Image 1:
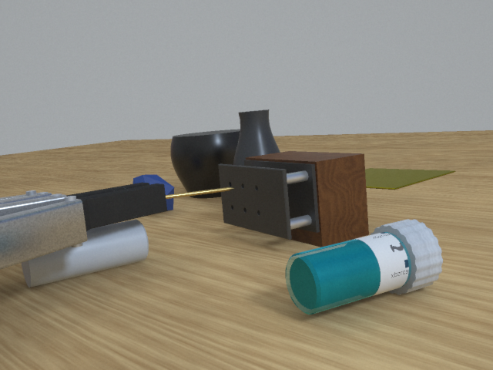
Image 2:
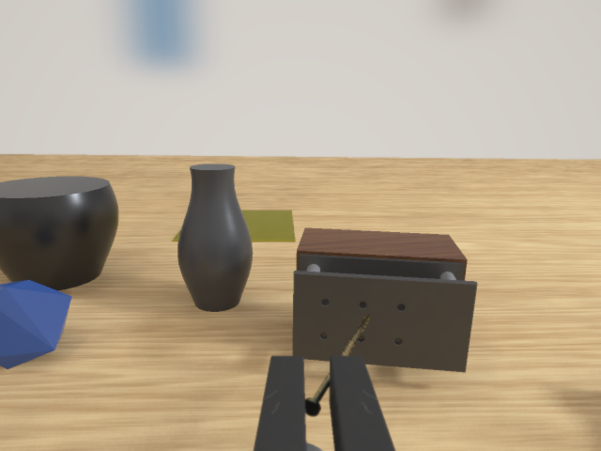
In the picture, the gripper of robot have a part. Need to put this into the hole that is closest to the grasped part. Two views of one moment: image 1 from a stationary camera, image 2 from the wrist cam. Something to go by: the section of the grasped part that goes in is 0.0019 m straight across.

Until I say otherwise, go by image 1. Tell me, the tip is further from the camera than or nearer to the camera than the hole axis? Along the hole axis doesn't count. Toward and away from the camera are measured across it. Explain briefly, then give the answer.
Image 1: tip at (234, 188), hole at (242, 186)
Image 2: tip at (369, 314), hole at (362, 305)
Let g be the gap along the axis, d the offset away from image 1's camera, and s the offset downward in image 1
s ≈ 0.4 mm
In image 1 it looks 4.2 mm out along the axis: 0.85 g + 0.52 d = 4.2
In image 2 it looks 2.0 mm across the axis (right is positive): -1.0 d + 0.06 s = 2.0
Solving: g = 6.2 mm, d = -2.0 mm
Answer: Nearer

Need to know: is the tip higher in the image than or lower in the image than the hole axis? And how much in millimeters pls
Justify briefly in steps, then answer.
Tip at (234, 188), hole at (242, 186)
Gap along the axis ≈ 6.1 mm
Pushed straight in, it lands at (244, 186)
Its miss has a component of 0.8 px toward the bottom of the picture
Scale that way ≈ 1.98 px/mm
Offset = 0.8 / 1.98 = 0.4 mm
Answer: Lower, 0.4 mm

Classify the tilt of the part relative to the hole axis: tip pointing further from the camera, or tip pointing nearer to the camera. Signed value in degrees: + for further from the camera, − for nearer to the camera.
-17
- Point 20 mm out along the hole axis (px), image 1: (208, 192)
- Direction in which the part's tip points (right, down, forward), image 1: [0.96, -0.12, 0.25]
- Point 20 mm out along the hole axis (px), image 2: (364, 336)
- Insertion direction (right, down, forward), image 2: [0.12, -0.26, 0.96]
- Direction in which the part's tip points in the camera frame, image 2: [0.41, -0.24, 0.88]
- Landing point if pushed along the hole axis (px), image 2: (369, 305)

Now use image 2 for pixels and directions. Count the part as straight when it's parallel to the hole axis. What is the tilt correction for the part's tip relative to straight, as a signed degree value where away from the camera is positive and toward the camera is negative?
-2°

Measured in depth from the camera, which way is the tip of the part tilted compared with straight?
Away from the camera
